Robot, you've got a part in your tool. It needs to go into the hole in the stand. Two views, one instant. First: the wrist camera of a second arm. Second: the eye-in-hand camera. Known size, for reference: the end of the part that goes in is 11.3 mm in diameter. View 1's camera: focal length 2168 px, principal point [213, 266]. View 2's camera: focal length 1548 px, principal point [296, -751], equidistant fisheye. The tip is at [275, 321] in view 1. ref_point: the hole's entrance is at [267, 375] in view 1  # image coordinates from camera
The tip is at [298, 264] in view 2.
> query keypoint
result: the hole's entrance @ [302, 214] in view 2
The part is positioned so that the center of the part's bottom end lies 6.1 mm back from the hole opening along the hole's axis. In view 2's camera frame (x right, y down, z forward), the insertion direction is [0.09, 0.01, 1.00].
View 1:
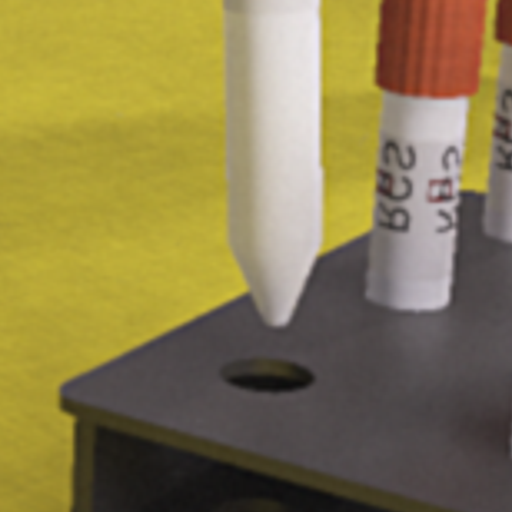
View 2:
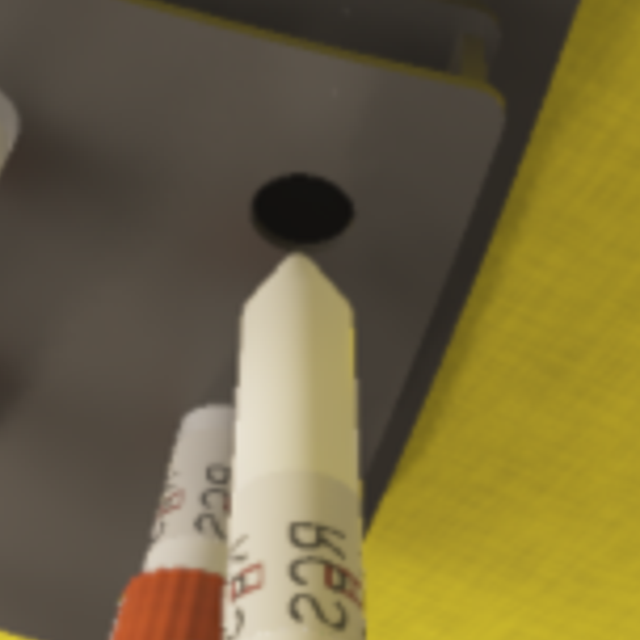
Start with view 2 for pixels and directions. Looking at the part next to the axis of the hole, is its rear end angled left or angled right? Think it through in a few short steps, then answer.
Tip at [298, 264]
50 mm back along its center line: [295, 594]
If it were straight, that would be at [241, 587]
The difference has a component of 53.9 px right
At about 12.11 px/mm, that's 53.9 / 12.11 = 4.5 mm
Its rear end leans asin(4.5 / 50) = 5° that way, so its tip points left
=> right

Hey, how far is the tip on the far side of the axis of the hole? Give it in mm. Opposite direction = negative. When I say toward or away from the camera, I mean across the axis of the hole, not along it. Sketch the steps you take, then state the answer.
View 2: tip at [298, 264], hole at [302, 214]
View 1: tip at [275, 321], hole at [267, 375]
Let g be the gap along the axis, d the offset away from view 2's camera, and s the offset to the right in view 2
s ≈ 0.4 mm
In view 2 it looks 5.8 mm out along the axis: 0.58 g + 0.81 d = 5.8
In view 1 it looks 6.7 mm out along the axis: 0.93 g + 0.33 d + 0.13 s = 6.7
Solving: g = 6.2 mm, d = 2.7 mm
=> 2.7
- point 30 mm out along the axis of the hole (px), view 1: [283, 140]
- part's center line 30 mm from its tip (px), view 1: [271, 83]
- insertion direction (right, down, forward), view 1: [-0.06, 0.95, 0.31]
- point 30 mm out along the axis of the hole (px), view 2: [273, 380]
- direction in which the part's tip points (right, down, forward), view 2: [0.01, -0.01, 1.00]
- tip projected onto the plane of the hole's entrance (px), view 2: [303, 234]
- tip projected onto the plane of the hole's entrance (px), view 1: [272, 367]

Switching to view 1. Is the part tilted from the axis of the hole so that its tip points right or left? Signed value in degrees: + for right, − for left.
5

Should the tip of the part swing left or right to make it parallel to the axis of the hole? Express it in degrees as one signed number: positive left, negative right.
5
